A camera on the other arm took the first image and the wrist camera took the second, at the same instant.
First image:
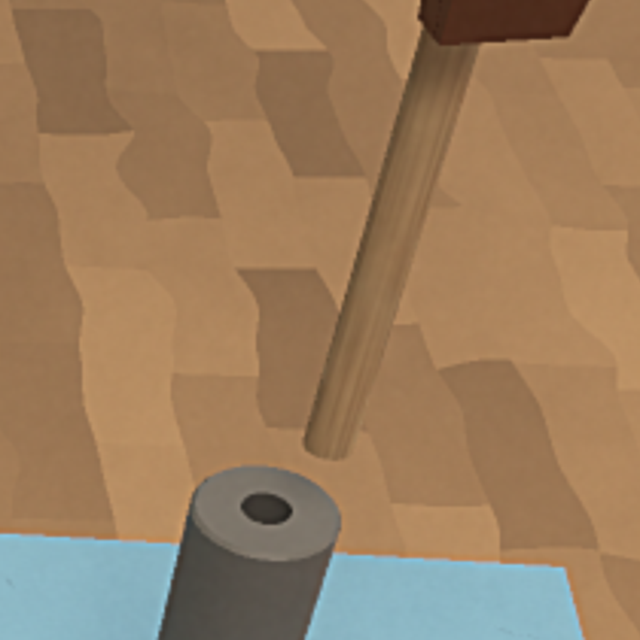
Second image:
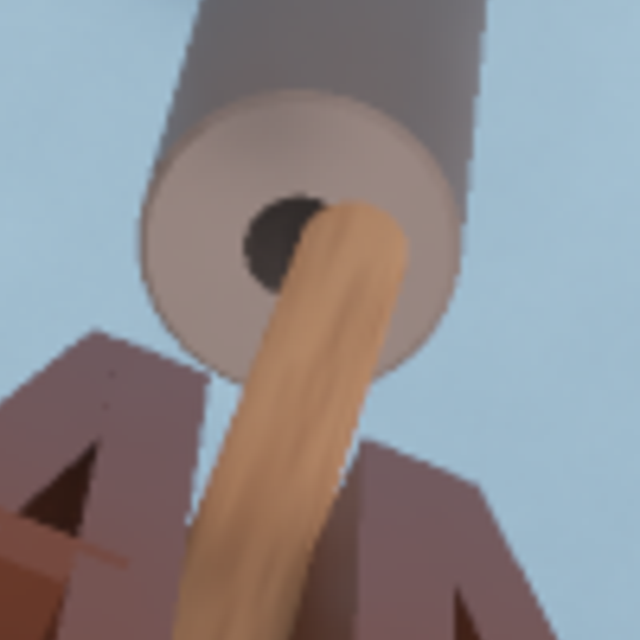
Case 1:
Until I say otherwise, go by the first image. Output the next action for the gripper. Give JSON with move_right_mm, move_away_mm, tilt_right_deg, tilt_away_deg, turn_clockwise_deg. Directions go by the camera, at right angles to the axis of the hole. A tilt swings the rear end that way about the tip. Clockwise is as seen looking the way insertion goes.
{"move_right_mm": -3.5, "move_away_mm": -0.2, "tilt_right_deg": 0, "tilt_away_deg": -4, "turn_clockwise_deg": 0}

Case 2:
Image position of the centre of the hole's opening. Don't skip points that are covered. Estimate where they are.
(266, 508)

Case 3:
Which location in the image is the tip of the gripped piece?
(327, 446)

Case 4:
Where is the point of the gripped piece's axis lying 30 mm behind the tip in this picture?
(438, 79)

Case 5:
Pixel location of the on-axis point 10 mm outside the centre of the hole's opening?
(293, 410)

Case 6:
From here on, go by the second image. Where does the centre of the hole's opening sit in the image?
(298, 248)

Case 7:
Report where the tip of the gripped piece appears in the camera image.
(353, 253)

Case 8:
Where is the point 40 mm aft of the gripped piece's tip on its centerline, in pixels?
(227, 614)

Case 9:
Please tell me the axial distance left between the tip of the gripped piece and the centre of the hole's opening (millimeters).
7.2 mm

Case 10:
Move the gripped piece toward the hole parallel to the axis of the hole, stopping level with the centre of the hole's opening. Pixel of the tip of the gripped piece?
(363, 193)

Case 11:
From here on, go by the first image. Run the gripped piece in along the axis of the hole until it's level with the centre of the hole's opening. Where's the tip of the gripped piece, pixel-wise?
(306, 516)
